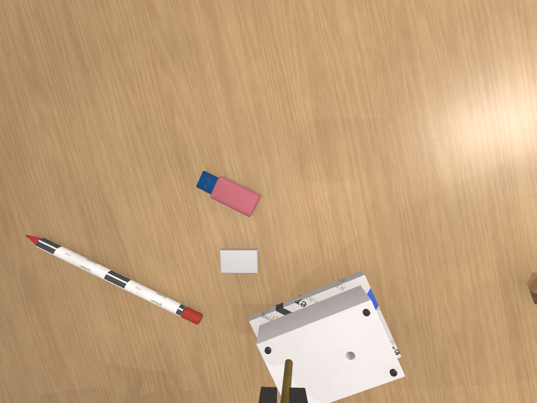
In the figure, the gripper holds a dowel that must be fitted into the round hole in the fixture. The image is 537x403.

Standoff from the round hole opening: 7 mm
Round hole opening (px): (350, 356)
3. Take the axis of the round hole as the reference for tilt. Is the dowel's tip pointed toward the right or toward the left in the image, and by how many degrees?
Toward the right, 5.3°
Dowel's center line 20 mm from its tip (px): (285, 394)
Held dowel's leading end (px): (288, 362)
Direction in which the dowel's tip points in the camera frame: [0.16, -0.09, 0.98]
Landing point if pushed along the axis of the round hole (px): (288, 353)
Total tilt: 5.4°
